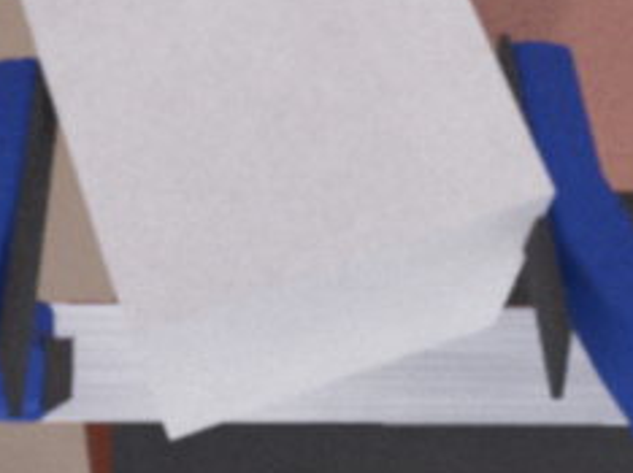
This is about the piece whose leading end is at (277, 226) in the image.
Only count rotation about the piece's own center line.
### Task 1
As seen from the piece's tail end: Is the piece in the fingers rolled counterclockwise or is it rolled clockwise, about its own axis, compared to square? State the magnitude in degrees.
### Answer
18° counterclockwise
